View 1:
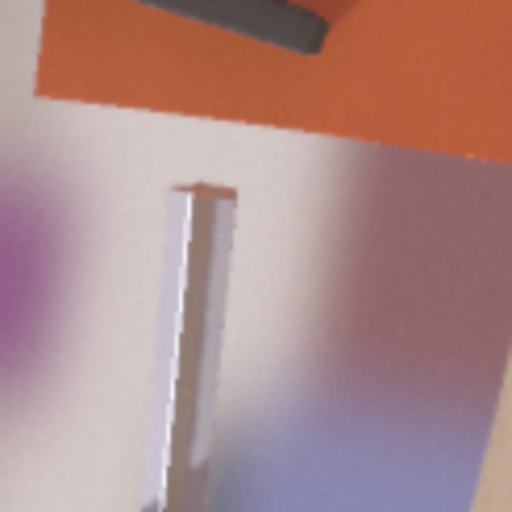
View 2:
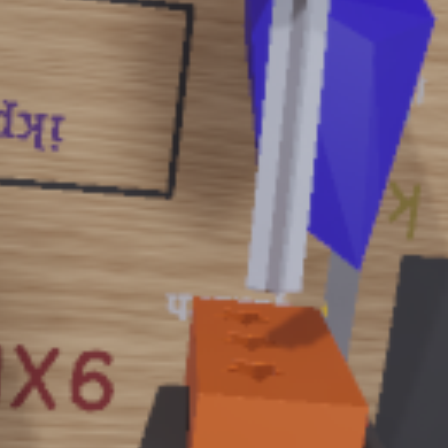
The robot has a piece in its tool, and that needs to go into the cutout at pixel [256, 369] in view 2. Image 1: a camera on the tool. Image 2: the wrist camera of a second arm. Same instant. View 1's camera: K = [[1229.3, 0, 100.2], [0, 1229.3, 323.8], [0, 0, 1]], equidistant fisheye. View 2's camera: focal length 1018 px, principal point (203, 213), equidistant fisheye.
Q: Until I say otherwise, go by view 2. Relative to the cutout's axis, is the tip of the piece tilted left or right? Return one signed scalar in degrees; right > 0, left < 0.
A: 1
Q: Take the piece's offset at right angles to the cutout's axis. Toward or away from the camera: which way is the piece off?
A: Away from the camera
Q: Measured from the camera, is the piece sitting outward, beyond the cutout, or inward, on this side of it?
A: Outward
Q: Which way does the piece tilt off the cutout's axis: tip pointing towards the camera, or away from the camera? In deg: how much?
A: towards, 3 degrees
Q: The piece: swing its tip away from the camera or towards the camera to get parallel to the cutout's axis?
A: away
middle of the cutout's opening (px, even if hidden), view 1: (151, 96)
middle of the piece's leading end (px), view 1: (206, 188)
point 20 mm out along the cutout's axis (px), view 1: (130, 245)
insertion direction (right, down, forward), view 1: [0.12, -0.92, -0.37]
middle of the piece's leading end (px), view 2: (271, 289)
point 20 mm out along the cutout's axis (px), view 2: (270, 251)
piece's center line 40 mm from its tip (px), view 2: (294, 56)
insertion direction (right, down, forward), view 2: [-0.10, 0.98, 0.17]
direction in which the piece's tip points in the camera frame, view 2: [-0.09, 0.99, 0.11]
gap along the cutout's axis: 1.16 cm
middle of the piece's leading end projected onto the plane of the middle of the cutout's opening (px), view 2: (263, 354)
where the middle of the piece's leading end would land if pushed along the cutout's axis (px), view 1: (219, 102)
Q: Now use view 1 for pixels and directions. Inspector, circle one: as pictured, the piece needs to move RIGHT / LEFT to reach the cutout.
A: Left
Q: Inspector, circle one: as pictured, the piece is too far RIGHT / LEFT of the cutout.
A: Right
